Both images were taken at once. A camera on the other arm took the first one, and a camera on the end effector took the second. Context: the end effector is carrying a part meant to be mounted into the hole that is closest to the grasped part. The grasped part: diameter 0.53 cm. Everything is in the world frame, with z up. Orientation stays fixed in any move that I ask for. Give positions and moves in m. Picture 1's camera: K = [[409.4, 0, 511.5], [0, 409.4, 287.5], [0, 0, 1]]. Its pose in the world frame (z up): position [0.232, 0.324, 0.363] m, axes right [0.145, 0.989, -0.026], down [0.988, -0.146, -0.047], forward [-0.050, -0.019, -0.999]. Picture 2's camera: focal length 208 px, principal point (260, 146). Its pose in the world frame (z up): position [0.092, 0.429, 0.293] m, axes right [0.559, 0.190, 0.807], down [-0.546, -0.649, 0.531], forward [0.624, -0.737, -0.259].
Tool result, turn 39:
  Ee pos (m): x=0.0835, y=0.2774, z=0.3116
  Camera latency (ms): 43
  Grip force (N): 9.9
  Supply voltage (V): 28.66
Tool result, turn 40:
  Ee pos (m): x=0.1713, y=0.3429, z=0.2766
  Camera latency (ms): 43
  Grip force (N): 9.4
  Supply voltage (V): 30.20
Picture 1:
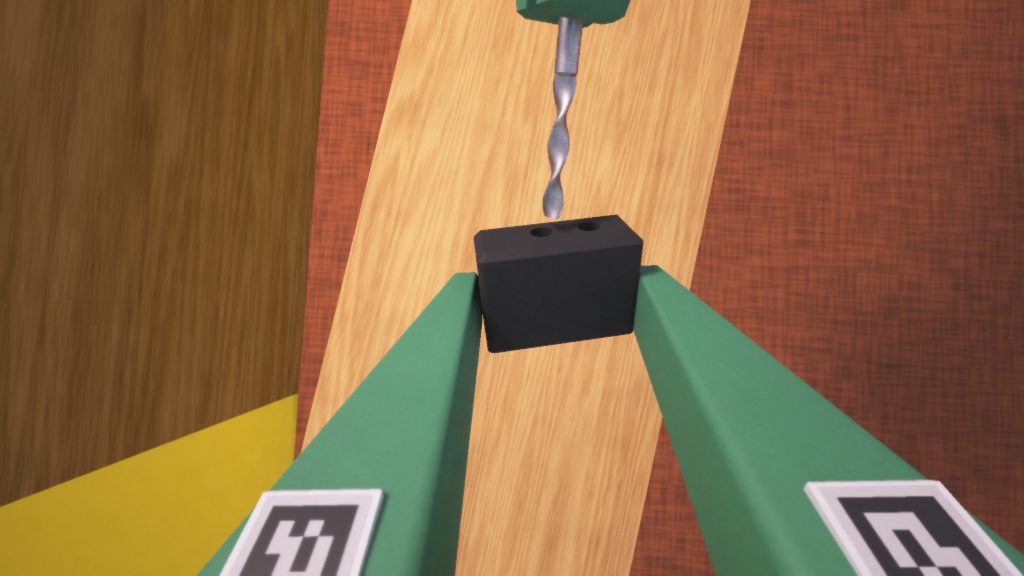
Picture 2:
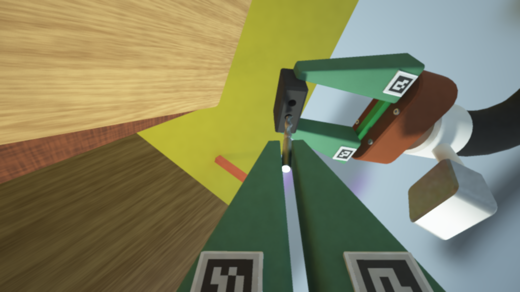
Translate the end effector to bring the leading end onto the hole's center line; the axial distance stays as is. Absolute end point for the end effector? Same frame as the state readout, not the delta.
x=0.1715, y=0.3402, z=0.2773

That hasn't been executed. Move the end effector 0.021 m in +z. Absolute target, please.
x=0.1713, y=0.3429, z=0.2976
